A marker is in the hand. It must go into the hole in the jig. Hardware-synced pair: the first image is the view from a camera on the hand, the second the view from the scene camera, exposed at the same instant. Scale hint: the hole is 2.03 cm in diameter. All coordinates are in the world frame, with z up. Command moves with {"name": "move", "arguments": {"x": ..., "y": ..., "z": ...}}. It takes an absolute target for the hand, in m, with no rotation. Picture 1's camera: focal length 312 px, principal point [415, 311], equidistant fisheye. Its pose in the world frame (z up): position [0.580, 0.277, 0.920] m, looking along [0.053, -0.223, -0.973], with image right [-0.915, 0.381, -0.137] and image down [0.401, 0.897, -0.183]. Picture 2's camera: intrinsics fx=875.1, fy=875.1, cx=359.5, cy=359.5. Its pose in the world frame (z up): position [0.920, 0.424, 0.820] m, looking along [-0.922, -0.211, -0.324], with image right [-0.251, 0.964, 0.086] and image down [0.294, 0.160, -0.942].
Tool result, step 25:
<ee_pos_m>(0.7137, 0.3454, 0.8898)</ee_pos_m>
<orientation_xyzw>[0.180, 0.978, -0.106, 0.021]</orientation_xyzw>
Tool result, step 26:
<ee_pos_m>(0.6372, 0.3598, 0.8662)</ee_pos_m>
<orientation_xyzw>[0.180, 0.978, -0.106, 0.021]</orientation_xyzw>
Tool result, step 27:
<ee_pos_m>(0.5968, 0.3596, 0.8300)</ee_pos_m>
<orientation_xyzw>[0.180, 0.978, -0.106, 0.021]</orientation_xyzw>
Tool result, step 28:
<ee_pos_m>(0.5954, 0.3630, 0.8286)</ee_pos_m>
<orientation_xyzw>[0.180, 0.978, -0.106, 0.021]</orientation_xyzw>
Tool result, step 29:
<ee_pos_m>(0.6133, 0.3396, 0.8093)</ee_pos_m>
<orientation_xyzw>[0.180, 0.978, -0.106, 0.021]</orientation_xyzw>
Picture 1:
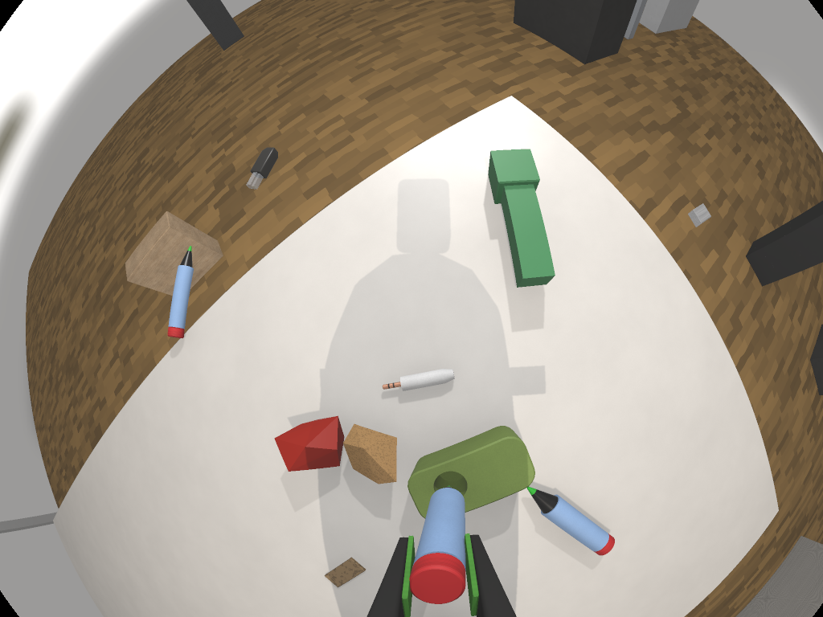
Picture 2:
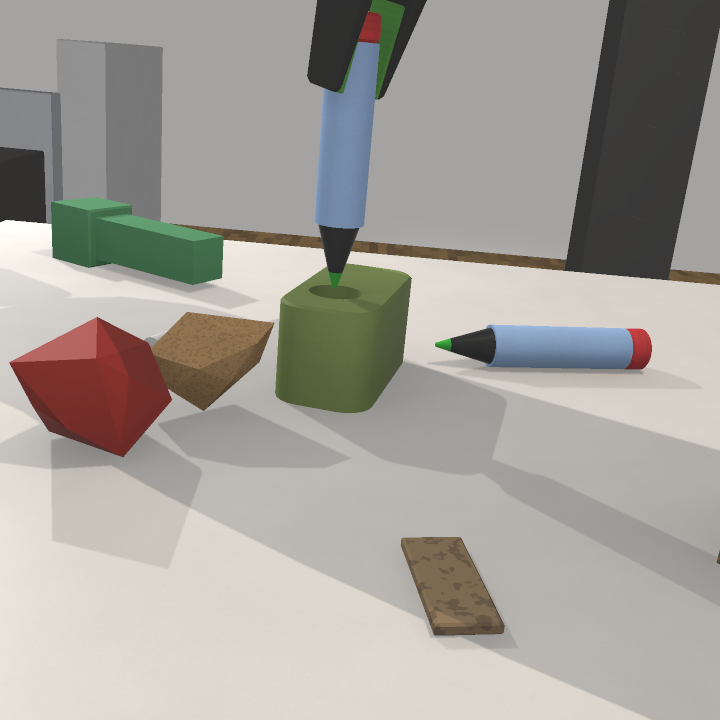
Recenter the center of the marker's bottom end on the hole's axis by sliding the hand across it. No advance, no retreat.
{"name": "move", "arguments": {"x": 0.6126, "y": 0.3402, "z": 0.8093}}
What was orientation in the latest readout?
[0.180, 0.978, -0.106, 0.021]
